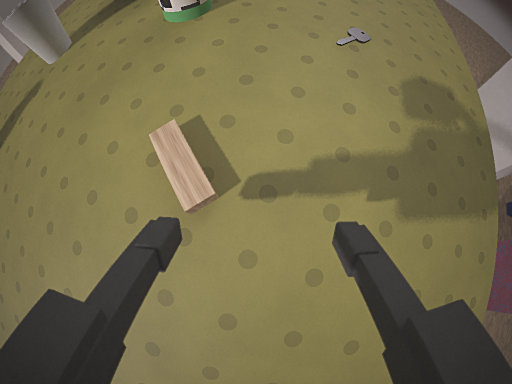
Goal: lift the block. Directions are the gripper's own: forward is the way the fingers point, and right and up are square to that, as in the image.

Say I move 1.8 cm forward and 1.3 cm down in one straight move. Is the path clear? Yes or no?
Yes

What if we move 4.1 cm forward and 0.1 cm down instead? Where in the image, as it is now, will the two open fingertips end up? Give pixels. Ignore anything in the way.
(202, 197) and (313, 200)

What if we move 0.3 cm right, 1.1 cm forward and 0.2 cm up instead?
(193, 214) and (333, 217)

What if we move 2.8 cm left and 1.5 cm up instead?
(122, 197) and (272, 202)
